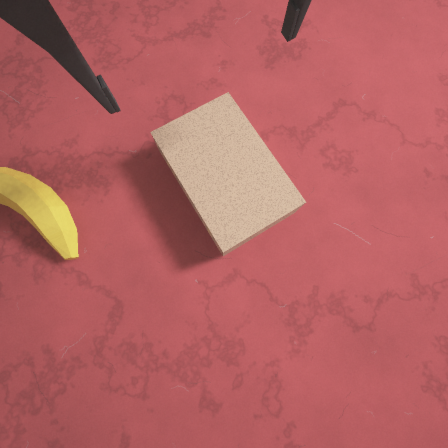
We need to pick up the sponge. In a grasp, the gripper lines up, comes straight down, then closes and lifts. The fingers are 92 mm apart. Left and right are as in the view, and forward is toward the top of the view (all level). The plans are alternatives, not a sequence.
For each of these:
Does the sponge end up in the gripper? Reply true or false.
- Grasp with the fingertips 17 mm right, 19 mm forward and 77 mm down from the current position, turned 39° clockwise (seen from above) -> false
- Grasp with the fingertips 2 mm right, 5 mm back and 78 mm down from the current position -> true
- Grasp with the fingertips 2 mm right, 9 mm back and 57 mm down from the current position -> false
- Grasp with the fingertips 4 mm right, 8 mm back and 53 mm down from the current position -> false
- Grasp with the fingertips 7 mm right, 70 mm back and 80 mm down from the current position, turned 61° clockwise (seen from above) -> false
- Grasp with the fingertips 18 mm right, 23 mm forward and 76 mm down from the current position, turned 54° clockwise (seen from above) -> false
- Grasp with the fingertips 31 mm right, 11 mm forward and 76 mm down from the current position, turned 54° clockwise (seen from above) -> false
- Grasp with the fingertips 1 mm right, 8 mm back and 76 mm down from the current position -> true
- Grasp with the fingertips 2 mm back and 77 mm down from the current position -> true
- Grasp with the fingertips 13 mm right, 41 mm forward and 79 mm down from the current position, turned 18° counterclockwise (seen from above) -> false
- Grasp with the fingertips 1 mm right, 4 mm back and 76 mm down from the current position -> true
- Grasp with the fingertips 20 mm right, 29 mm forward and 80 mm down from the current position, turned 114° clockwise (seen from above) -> false
